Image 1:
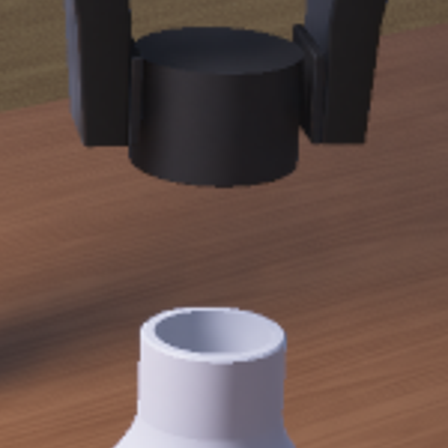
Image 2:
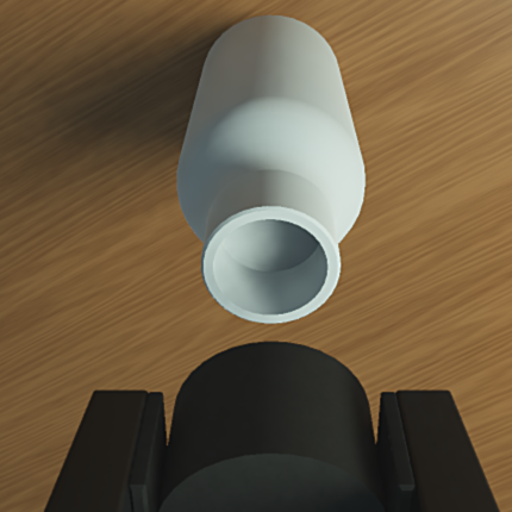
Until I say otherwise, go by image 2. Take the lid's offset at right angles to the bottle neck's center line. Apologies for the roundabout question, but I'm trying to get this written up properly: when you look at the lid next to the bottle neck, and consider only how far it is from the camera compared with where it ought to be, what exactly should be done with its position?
Move it closer to the camera
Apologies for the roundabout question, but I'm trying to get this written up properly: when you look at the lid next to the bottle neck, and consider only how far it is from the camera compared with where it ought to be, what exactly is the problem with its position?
It's too far from the camera
